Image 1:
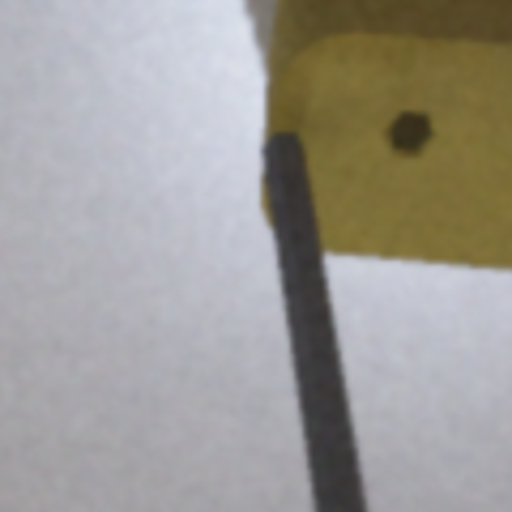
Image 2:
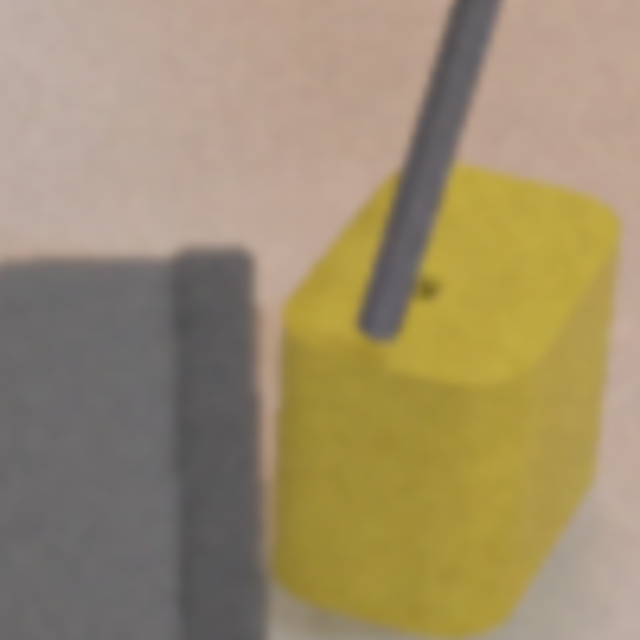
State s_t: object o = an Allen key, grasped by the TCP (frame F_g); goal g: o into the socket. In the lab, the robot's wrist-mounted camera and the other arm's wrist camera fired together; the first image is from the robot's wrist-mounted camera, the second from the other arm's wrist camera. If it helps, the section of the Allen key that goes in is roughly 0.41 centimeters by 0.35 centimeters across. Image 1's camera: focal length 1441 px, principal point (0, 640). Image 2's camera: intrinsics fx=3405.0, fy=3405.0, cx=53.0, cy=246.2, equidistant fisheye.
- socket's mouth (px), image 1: (410, 133)
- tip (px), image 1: (282, 146)
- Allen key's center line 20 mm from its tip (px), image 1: (307, 302)
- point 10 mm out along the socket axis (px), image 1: (415, 190)
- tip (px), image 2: (377, 332)
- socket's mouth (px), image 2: (413, 286)
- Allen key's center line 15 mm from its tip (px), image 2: (426, 169)
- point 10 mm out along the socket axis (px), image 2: (420, 182)
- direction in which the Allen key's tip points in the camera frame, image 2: [-0.22, 0.86, 0.45]
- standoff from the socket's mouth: 2.3 mm
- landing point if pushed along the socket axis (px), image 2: (375, 356)
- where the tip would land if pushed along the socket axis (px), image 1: (282, 134)

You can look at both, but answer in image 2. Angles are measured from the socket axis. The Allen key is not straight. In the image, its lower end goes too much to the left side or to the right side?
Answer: left

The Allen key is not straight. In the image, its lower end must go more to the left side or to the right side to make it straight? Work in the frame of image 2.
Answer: right

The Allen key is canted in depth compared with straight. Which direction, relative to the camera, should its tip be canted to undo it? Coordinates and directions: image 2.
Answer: Away from the camera

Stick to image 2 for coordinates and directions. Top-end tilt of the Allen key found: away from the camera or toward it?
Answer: The top end is tilted 5° away from the camera.

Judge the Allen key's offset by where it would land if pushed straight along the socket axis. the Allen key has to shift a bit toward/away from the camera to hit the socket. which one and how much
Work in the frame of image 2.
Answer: away, 11.1 mm
